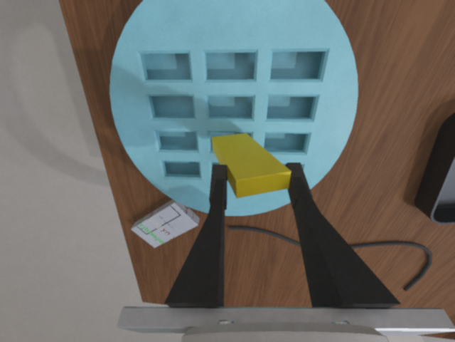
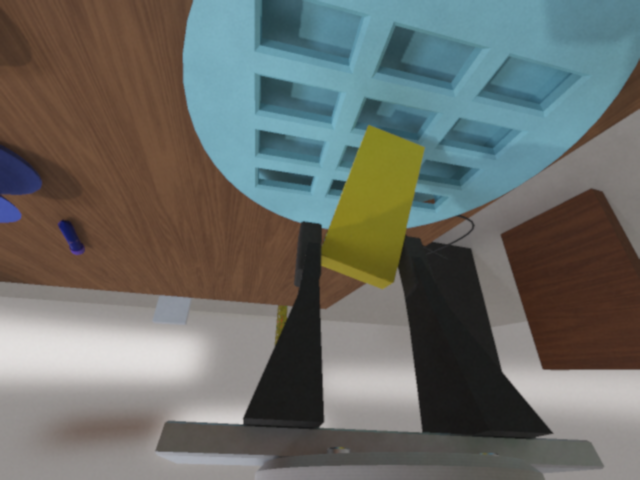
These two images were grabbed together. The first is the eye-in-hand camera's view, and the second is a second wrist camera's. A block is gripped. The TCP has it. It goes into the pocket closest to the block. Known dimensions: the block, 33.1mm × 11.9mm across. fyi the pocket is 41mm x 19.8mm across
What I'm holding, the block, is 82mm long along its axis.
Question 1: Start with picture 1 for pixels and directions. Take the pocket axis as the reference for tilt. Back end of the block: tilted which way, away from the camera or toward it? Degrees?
Toward the camera, 6°

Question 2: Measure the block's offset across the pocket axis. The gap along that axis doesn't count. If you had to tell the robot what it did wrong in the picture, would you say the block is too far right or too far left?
I'd say it's too far left.

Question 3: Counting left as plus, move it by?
-1.0 mm

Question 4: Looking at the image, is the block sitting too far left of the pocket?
Yes

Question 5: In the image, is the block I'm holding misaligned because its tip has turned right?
No

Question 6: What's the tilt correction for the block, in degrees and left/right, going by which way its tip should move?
17° right

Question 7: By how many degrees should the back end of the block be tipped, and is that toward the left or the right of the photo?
17°, toward the left.

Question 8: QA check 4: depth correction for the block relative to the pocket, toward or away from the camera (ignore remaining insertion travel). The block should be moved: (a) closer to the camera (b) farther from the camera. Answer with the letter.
b

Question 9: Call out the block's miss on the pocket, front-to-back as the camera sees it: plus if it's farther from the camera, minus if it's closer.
-5.4 mm

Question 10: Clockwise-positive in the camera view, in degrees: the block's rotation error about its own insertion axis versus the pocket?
-2°

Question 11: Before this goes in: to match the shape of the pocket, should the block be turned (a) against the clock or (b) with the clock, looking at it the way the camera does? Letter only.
b
